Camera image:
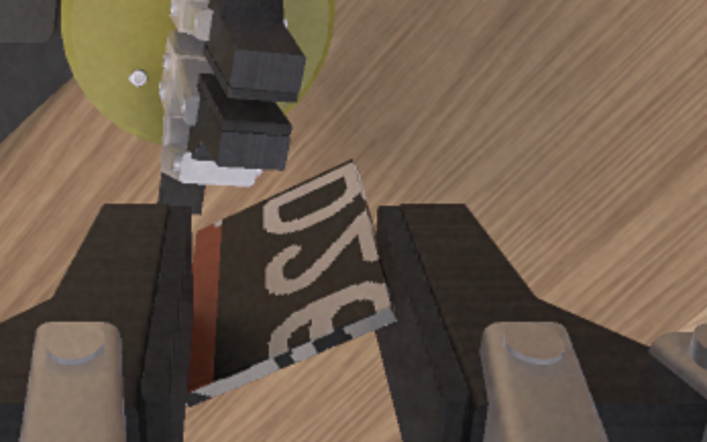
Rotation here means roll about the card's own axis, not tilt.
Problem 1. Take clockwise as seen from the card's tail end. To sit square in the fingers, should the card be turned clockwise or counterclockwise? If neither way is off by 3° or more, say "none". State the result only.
Clockwise
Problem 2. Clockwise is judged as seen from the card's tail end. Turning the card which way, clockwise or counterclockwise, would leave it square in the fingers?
Clockwise
